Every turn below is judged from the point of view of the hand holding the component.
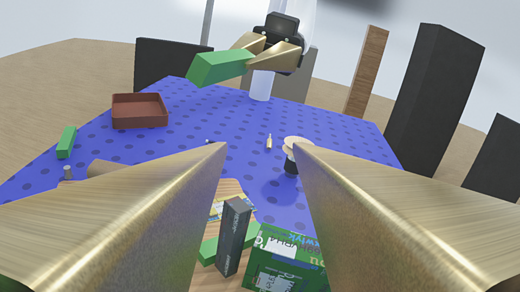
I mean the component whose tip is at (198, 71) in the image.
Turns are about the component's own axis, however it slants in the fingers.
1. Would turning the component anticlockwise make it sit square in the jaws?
no
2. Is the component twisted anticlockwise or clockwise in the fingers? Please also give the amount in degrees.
anticlockwise, 17 deg
